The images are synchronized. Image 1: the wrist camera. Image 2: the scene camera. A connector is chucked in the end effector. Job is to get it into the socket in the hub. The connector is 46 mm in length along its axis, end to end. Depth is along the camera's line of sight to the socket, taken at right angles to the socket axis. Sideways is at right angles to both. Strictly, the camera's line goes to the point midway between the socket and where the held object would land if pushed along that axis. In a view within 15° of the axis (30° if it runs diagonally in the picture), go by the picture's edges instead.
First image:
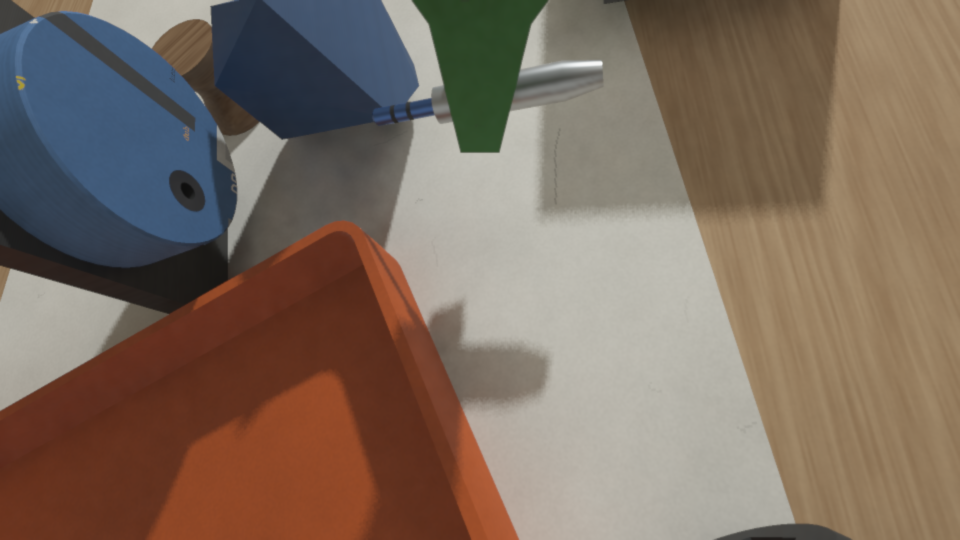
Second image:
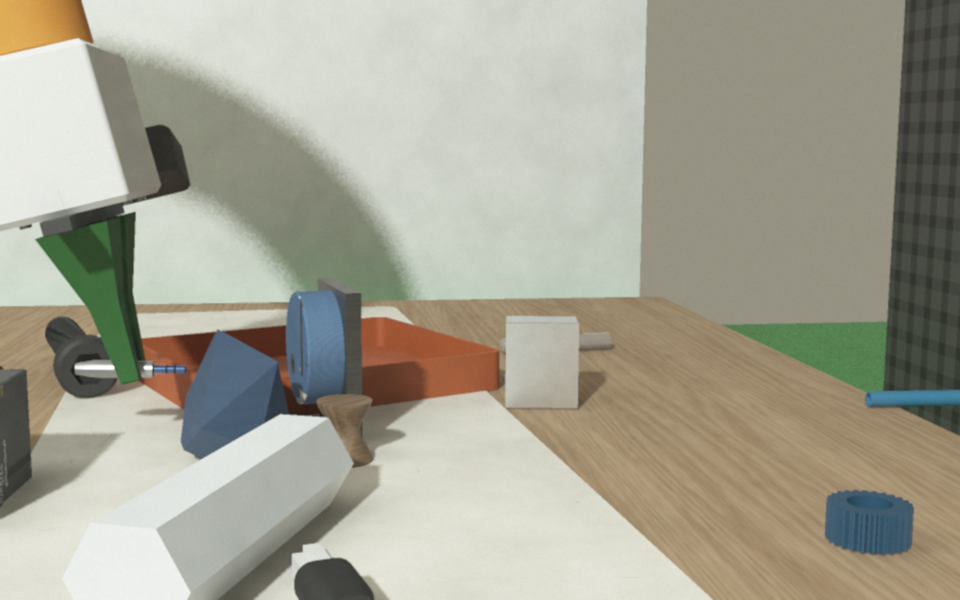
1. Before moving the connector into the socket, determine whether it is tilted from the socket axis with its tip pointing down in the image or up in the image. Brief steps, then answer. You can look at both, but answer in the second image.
Tip at (186, 369)
30 mm back along its center line: (115, 369)
If it were straight, that would be at (113, 374)
The difference has a component of 5.0 px up in the image
At about 2.33 px/mm, that's 5.0 / 2.33 = 2.1 mm
Its back end leans asin(2.1 / 30) = 4° that way, so its tip points down in the image
So: Down
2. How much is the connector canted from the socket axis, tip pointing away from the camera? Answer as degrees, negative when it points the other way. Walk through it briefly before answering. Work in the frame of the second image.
If it were straight, the connector would be seen about 85° from end-on
It's seen about 97° from end-on
Its back end leans 97 - 85 = 12° farther from the camera, so its tip points closer to the camera
So: -12
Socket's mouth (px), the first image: (187, 190)
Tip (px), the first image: (374, 117)
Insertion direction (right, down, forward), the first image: [-0.94, 0.30, 0.14]
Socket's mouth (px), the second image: (292, 363)
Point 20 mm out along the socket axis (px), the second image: (247, 366)
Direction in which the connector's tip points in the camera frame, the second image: [0.99, 0.01, 0.13]
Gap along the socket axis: 46.5 mm
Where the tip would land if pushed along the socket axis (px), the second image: (292, 362)
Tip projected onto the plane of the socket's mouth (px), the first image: (185, 189)
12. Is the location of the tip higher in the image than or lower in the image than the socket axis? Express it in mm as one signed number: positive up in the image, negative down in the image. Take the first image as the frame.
0.4
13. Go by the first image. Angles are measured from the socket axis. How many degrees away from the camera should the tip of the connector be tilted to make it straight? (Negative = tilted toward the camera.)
-11°
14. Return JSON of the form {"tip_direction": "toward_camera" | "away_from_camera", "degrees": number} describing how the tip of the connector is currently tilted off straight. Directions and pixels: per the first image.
{"tip_direction": "away_from_camera", "degrees": 11}
